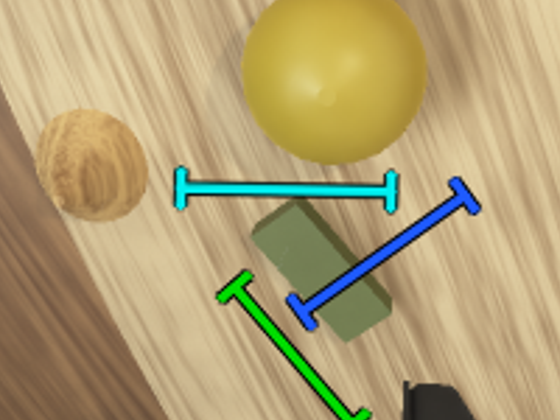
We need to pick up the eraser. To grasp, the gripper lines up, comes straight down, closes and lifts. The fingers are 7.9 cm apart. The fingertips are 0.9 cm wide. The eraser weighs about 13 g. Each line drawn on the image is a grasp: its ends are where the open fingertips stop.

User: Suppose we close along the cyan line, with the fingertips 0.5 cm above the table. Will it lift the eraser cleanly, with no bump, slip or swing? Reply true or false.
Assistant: false
